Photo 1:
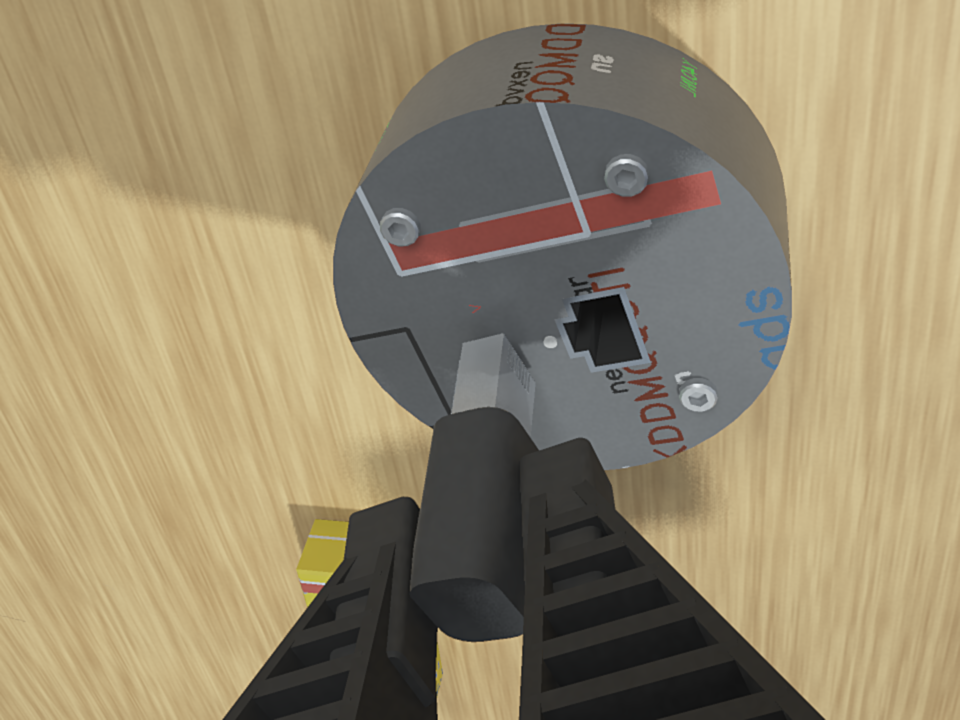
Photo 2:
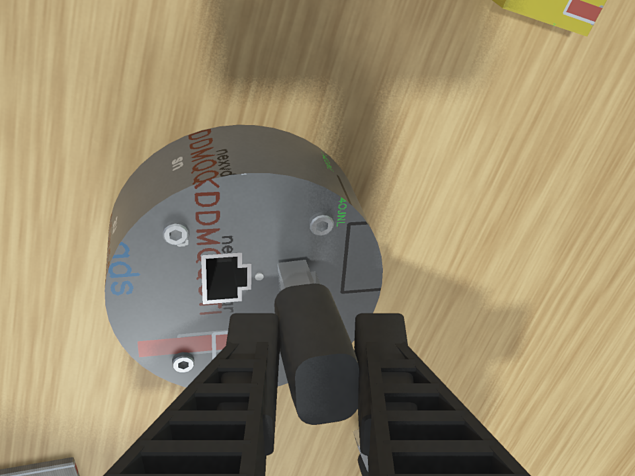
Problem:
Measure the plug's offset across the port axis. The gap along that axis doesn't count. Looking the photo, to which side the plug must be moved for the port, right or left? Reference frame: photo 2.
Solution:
Left
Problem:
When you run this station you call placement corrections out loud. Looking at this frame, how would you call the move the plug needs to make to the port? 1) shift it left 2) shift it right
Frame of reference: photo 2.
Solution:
1
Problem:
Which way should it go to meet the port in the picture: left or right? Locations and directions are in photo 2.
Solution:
Left
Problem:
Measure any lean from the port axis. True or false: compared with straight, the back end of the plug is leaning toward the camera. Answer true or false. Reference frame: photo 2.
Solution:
true
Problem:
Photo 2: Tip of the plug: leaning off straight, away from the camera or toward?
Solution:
Away
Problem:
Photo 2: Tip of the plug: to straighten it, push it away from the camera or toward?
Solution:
Toward
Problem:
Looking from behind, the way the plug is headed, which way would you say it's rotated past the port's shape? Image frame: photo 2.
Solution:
Counterclockwise.
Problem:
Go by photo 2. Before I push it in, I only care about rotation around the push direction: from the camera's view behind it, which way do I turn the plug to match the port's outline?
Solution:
Clockwise
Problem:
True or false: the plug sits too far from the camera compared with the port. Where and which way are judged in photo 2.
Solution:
True
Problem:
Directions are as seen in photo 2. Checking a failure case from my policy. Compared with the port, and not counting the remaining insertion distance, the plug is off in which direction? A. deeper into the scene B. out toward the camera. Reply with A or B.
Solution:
A
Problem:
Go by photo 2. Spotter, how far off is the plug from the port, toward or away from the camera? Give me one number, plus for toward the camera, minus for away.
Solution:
-3.1 mm
